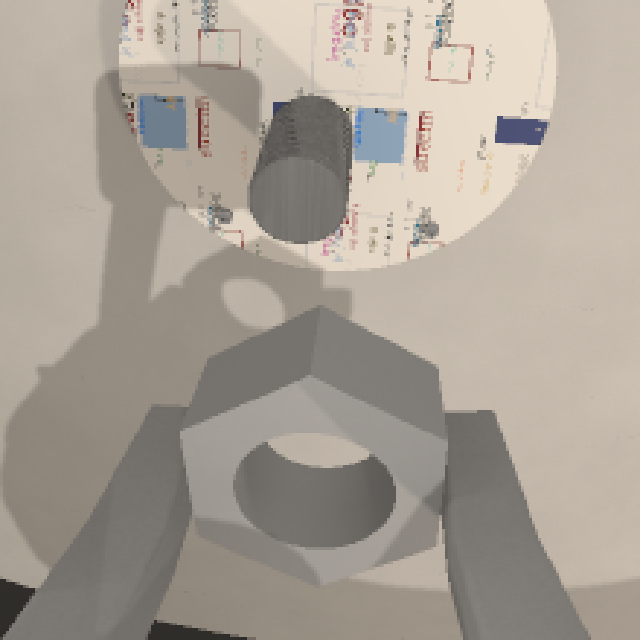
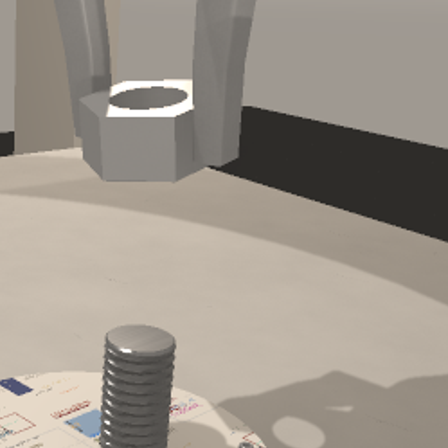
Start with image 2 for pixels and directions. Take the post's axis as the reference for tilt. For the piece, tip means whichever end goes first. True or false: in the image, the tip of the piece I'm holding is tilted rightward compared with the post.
True
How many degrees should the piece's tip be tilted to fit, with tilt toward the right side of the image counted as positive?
-6°
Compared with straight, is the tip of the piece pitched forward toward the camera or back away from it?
The tip is pitched back away from the camera.
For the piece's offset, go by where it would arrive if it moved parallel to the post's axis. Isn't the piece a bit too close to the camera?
No
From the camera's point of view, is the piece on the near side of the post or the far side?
The far side.
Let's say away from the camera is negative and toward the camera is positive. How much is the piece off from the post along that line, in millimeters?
-14.0 mm
